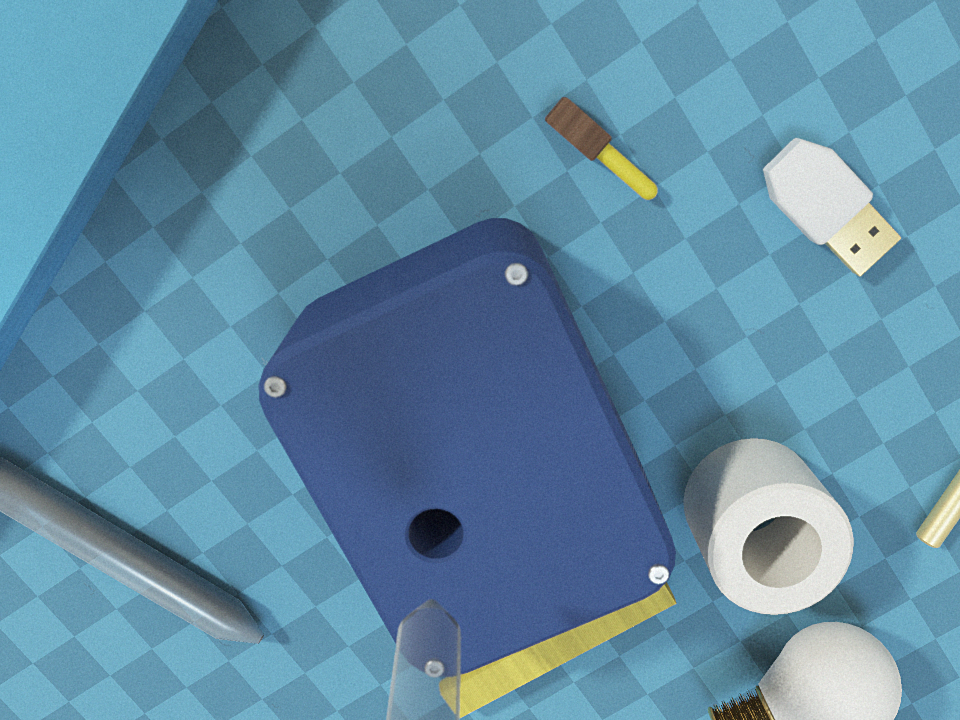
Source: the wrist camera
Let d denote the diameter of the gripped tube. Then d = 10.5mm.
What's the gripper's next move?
It's lined up and straight, so push it straight in.
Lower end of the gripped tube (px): (431, 605)
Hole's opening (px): (435, 535)
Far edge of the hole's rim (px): (434, 560)
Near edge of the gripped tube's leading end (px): (432, 599)
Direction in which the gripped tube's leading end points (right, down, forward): [-0.01, -0.29, 0.96]
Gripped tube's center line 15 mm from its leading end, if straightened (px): (428, 655)
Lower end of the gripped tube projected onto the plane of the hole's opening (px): (436, 535)
